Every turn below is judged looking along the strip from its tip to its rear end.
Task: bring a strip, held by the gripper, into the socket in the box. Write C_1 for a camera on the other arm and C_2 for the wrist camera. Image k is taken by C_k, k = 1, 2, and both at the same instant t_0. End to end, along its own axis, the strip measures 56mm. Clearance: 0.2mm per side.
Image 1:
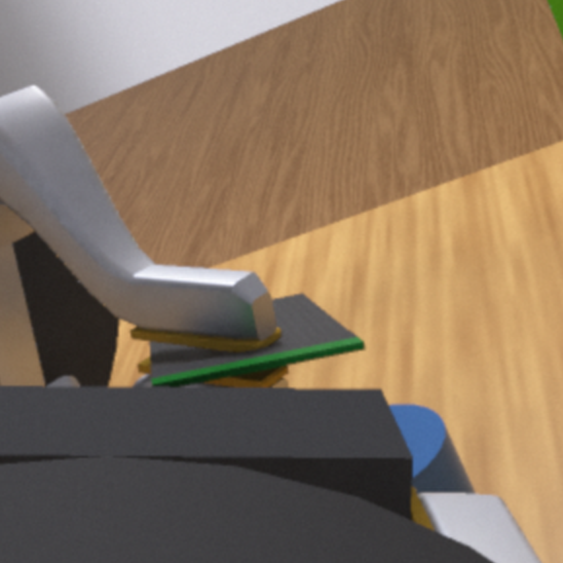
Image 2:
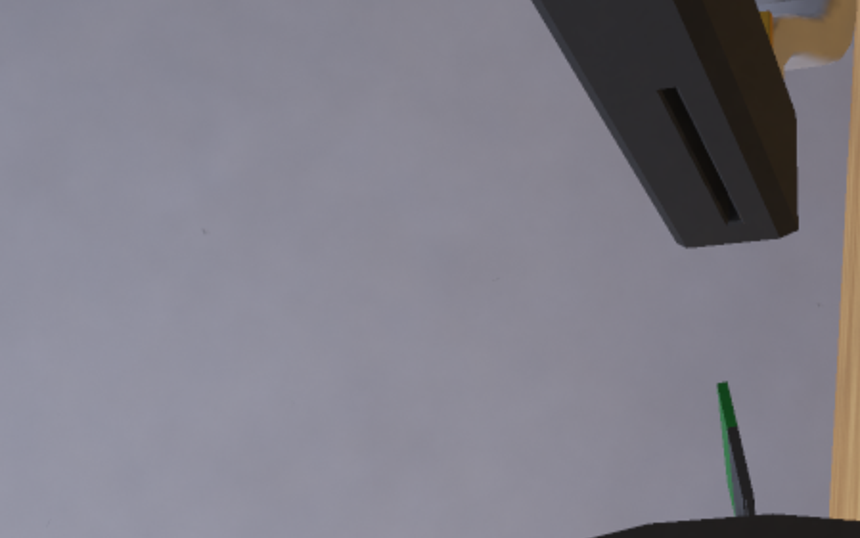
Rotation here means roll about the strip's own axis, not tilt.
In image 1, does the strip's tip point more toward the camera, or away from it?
toward
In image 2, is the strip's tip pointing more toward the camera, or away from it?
away
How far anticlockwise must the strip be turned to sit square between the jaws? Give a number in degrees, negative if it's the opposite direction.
0
